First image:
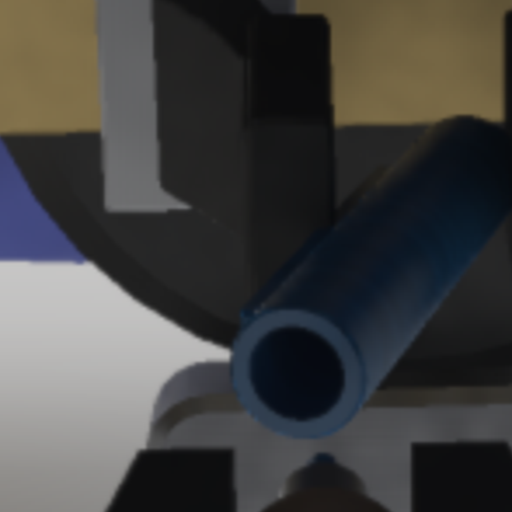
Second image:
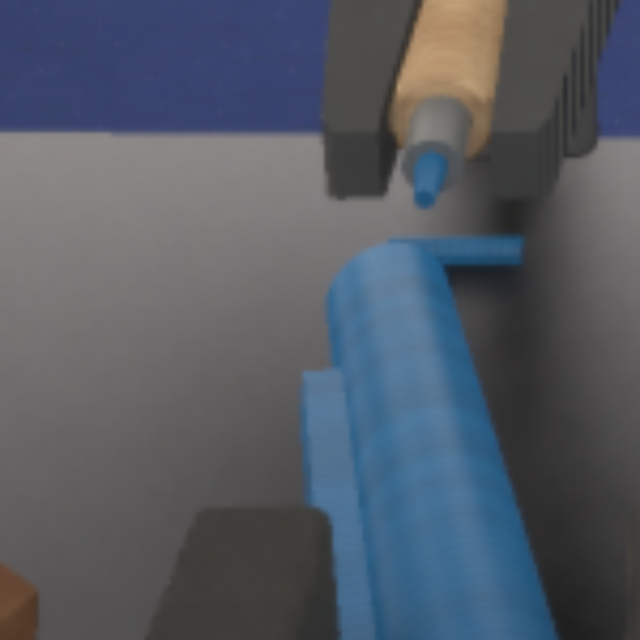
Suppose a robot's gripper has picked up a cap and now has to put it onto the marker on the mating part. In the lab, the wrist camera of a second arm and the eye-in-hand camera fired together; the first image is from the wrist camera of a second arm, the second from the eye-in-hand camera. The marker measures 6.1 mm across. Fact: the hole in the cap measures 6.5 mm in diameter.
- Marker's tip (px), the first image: (322, 465)
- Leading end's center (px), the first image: (296, 373)
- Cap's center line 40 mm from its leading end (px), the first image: (446, 196)
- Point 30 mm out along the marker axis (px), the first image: (317, 269)
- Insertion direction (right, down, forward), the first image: [0.00, 0.34, -0.94]
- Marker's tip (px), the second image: (424, 199)
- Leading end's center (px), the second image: (387, 296)
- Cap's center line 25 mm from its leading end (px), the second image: (443, 563)
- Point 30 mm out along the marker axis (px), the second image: (354, 513)
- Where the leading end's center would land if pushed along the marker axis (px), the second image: (407, 214)
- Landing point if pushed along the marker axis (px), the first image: (297, 444)
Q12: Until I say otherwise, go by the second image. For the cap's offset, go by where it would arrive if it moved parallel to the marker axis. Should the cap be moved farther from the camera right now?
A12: No
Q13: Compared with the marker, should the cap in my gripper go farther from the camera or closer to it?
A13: It should go closer to the camera.
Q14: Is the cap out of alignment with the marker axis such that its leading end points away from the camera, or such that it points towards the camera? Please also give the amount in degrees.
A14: Away, 9 degrees
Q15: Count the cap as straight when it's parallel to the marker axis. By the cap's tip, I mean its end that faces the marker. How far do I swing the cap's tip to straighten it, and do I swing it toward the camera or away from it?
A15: 9°, toward the camera
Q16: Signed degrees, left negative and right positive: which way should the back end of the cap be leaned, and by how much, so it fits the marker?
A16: -15°
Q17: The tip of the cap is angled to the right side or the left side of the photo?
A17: It is angled to the left side.
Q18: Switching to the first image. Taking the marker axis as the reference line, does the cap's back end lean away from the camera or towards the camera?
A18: Away
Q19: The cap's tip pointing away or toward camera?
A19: toward
